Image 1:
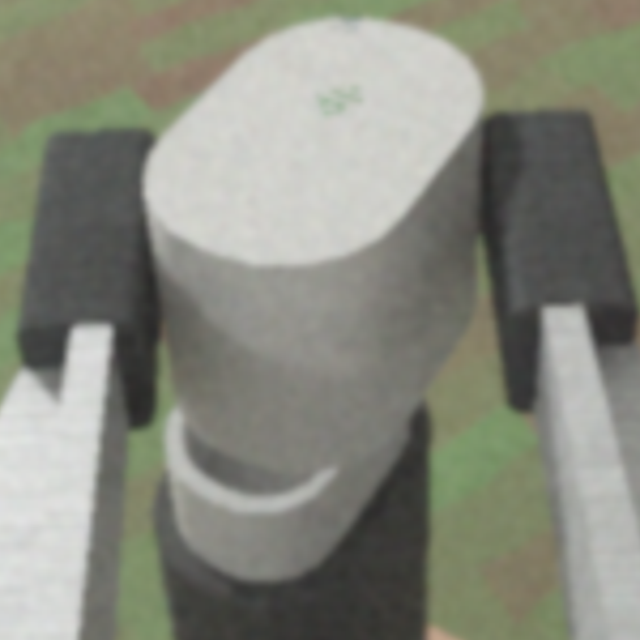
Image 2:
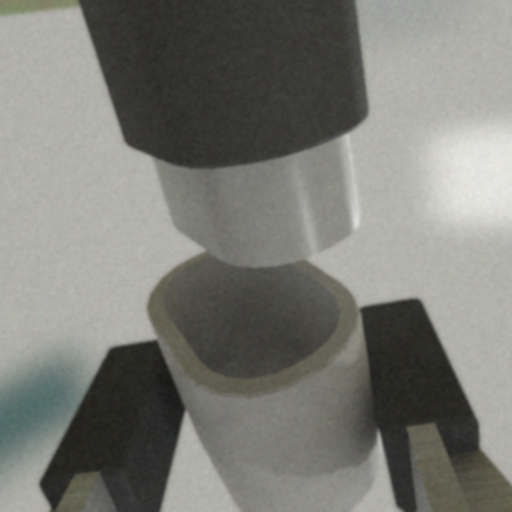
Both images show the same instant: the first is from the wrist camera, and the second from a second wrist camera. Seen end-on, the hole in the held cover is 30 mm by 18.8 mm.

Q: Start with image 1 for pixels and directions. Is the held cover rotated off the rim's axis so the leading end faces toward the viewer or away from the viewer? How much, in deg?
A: 4 degrees toward
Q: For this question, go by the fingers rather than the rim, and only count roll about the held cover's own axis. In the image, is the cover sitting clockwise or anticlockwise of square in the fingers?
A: clockwise
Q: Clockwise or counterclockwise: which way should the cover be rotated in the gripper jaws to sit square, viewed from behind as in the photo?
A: Counterclockwise
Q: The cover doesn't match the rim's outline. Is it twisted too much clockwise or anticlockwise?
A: anticlockwise
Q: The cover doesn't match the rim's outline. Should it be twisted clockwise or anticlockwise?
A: clockwise
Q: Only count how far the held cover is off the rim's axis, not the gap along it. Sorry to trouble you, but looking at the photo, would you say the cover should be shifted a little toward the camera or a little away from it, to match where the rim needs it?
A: away
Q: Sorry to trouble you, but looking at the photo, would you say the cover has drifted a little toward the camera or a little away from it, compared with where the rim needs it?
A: toward
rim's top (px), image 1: (289,392)
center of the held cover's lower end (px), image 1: (329,334)
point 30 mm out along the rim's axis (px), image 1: (275,185)
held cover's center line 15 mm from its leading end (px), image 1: (322,219)
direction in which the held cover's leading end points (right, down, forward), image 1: [0.05, 0.82, 0.57]
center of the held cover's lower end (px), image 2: (244,299)
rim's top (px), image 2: (258,216)
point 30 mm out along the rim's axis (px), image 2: (299,390)
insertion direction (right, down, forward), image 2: [-0.18, -0.91, -0.38]
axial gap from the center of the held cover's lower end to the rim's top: 11 mm
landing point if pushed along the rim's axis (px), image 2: (225,227)
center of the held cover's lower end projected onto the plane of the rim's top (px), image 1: (332,405)
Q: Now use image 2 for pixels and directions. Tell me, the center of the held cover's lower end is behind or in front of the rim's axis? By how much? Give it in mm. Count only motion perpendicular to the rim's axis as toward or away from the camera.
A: 1 mm in front
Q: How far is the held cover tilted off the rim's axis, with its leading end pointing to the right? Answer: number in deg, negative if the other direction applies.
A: -1
